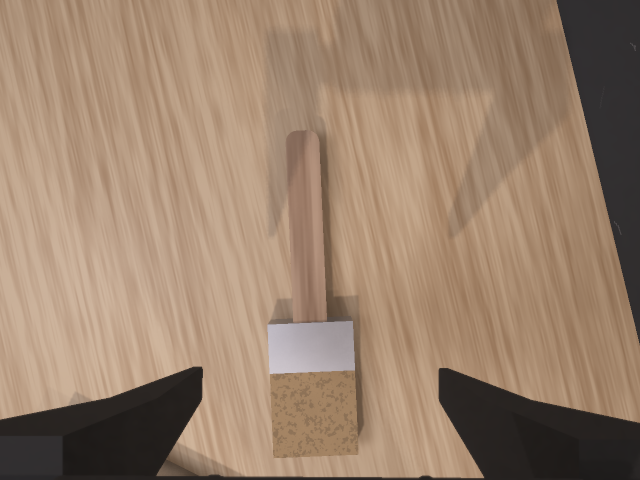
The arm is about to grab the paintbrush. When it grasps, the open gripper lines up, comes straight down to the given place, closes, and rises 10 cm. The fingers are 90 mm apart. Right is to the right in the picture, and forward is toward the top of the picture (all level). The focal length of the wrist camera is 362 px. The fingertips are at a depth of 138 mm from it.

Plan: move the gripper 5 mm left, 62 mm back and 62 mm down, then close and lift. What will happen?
It's held firmly, and lifts cleanly.
